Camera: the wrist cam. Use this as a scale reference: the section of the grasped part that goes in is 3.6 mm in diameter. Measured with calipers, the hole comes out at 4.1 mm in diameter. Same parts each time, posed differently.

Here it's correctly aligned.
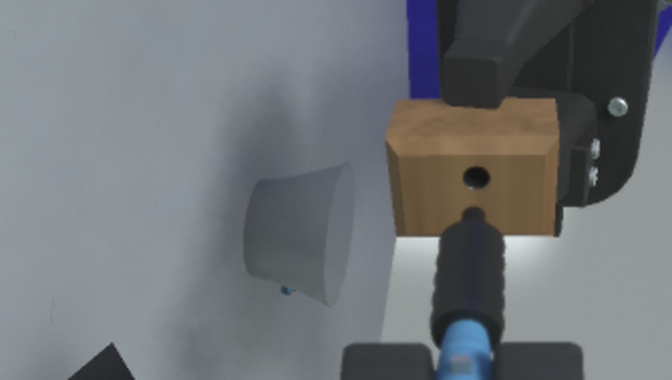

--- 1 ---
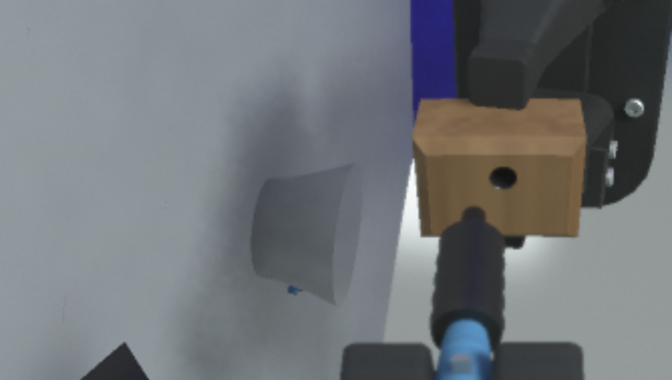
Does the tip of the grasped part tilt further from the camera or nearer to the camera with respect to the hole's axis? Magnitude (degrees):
0°
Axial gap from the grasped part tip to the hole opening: 10.7 mm

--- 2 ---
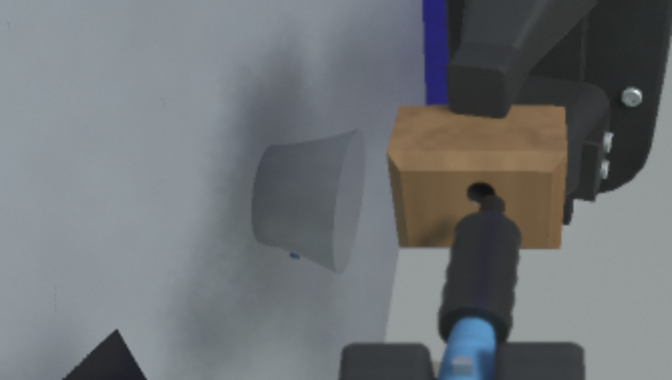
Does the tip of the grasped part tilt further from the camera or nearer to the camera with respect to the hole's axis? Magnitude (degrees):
0°
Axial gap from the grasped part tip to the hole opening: 5.7 mm

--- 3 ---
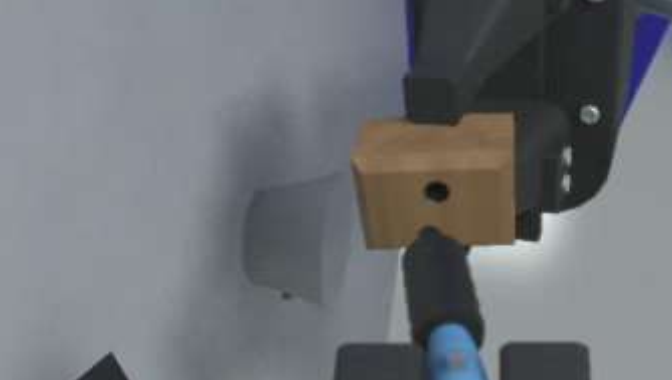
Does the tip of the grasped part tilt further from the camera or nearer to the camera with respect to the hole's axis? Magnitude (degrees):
Further, 7°
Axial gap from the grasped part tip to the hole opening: 15.3 mm

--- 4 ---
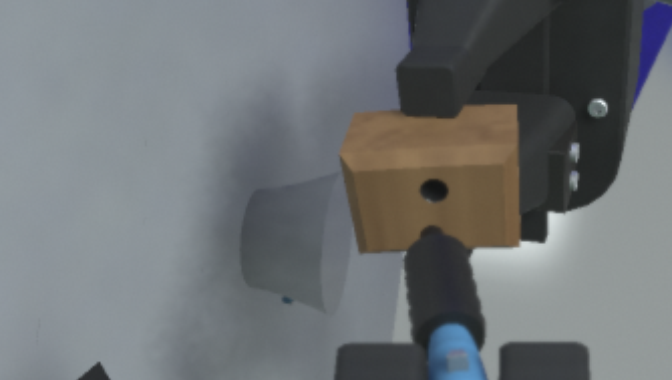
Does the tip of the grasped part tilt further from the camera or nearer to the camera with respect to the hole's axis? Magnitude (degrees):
Further, 7°
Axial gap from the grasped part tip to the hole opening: 6.8 mm

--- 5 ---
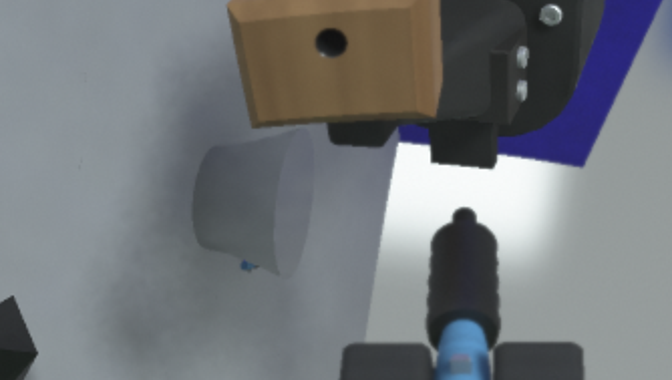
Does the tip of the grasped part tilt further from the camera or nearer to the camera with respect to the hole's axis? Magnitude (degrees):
Further, 1°
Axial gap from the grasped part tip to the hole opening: 2.8 mm

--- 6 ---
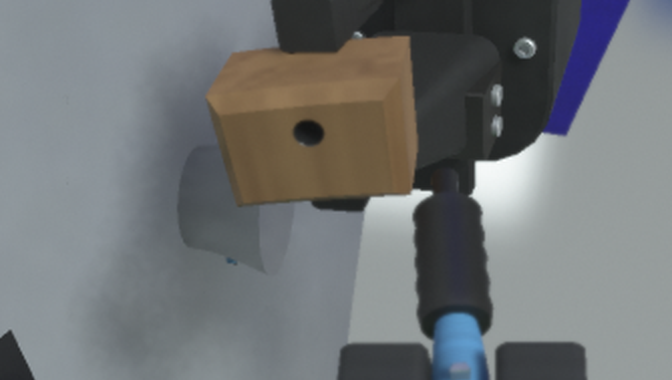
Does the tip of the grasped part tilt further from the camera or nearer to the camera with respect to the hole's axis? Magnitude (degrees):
Nearer, 8°
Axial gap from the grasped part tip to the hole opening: 0.5 mm

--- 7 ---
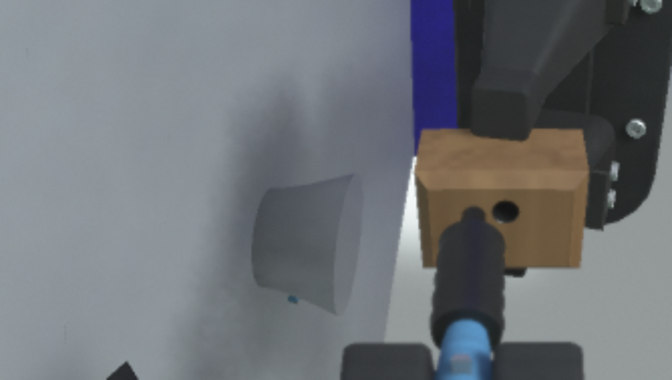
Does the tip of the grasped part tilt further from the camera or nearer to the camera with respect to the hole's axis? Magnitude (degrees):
0°
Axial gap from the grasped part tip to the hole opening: 7.1 mm
